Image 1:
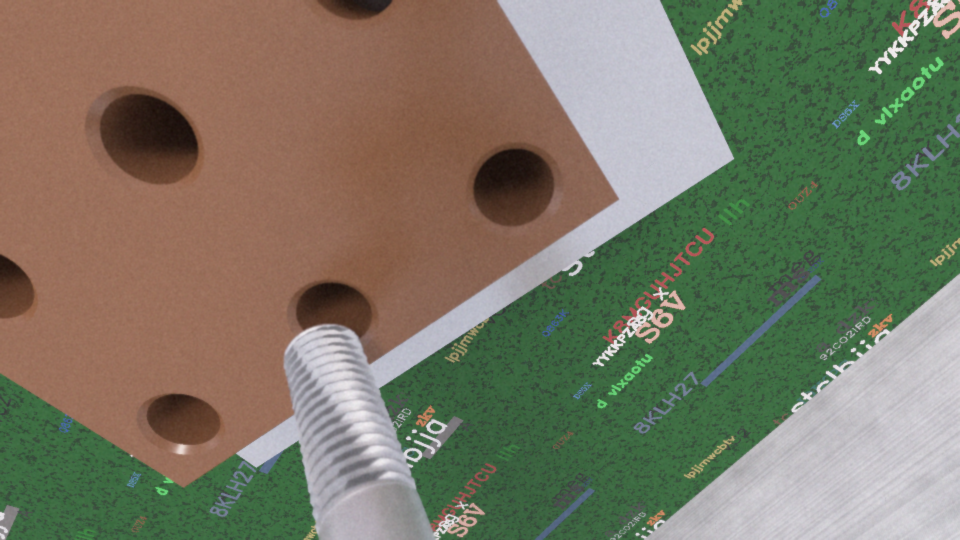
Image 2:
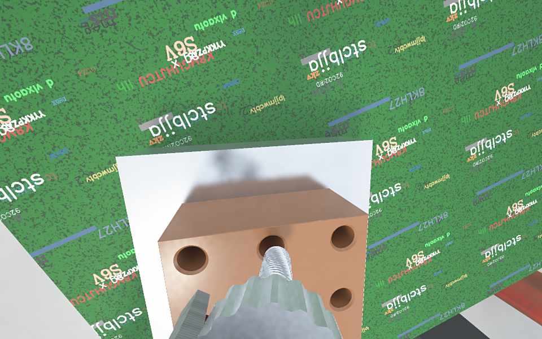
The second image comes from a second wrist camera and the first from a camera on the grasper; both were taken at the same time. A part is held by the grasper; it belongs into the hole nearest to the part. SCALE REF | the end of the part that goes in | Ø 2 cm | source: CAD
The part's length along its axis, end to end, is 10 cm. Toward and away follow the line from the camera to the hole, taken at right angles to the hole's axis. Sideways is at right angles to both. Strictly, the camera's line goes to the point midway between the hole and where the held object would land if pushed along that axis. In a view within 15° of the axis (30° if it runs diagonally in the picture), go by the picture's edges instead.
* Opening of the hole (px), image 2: [272, 248]
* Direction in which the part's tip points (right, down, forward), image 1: [-0.41, -0.52, 0.75]
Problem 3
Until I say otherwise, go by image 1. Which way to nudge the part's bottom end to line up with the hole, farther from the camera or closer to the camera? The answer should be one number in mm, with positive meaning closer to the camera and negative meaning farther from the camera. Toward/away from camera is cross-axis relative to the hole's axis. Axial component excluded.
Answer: 0.9
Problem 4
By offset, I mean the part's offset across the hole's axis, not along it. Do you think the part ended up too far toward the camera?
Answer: No
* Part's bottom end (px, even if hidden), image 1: [322, 352]
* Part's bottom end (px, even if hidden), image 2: [276, 259]
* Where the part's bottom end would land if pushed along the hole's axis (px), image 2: [273, 248]
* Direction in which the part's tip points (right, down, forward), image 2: [0.05, 0.06, 1.00]
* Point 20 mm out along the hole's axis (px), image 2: [277, 264]
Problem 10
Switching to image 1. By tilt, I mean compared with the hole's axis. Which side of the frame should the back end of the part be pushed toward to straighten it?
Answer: Left
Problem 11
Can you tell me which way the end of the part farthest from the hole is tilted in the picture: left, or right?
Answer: Right
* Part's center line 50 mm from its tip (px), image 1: [372, 522]
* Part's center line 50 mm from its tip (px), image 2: [274, 295]
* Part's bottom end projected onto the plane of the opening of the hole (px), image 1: [331, 321]
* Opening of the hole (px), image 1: [333, 318]
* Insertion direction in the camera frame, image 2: [-0.17, -0.21, 0.96]
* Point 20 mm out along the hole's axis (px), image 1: [320, 362]
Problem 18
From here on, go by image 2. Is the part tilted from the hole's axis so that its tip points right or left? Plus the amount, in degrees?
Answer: Right, 8°
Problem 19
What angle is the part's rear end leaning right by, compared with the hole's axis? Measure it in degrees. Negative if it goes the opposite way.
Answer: -8
